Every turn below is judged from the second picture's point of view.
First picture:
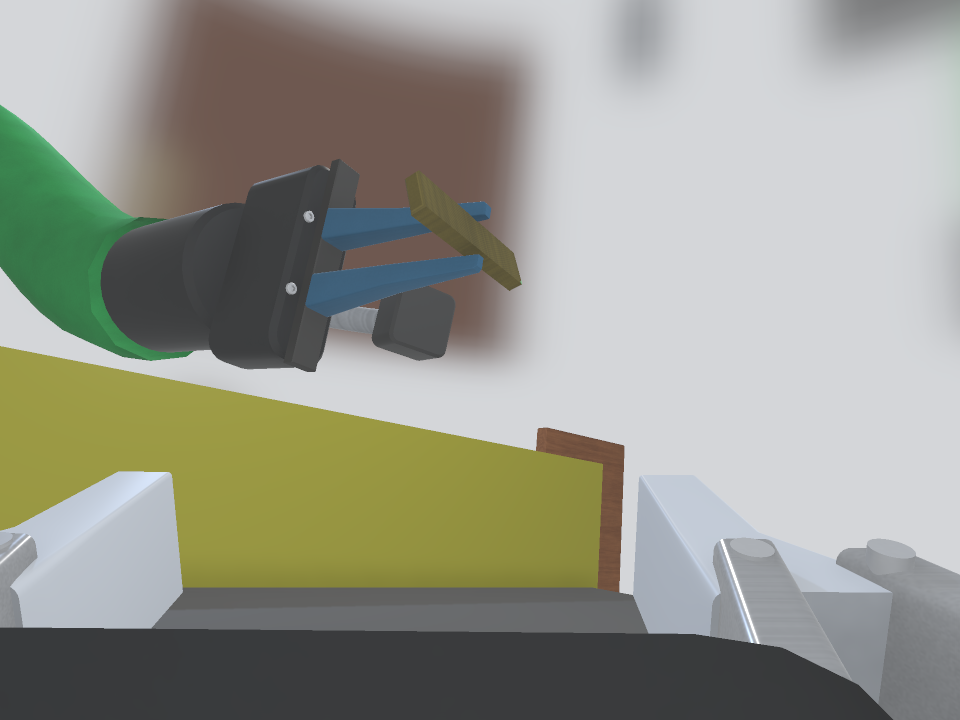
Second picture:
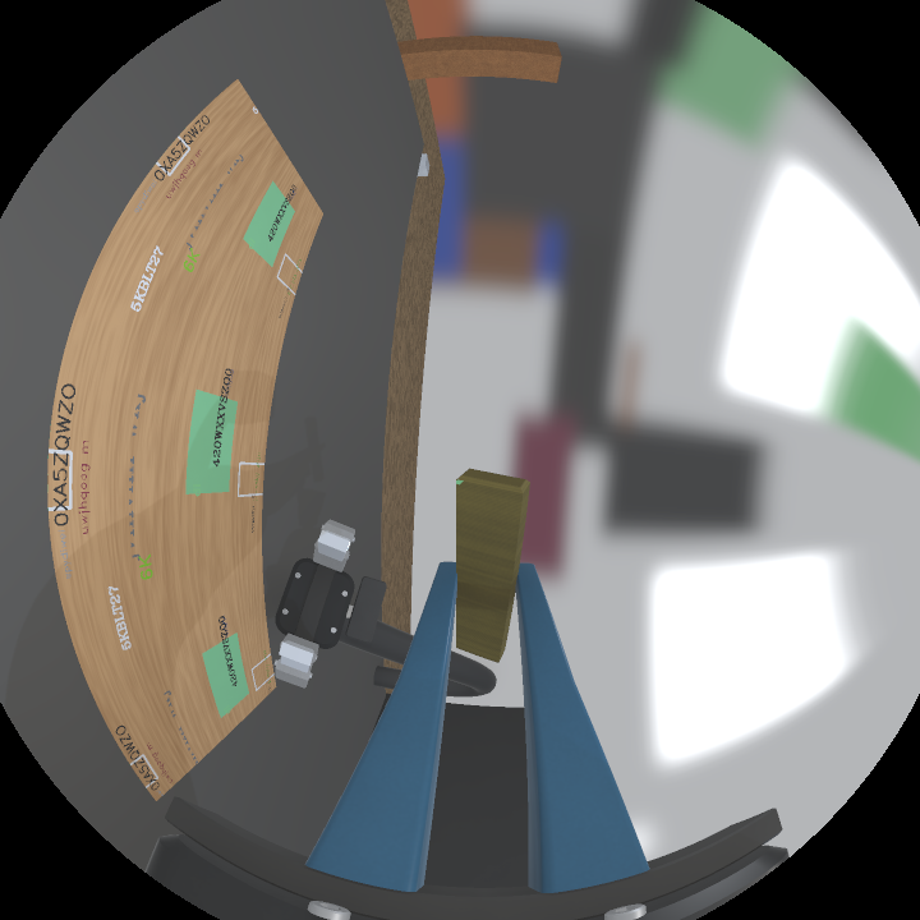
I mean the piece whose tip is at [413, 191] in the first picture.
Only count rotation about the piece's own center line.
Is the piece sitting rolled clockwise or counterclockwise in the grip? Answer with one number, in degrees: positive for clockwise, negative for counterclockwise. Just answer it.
22

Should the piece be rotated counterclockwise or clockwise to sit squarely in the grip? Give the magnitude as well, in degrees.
22° counterclockwise
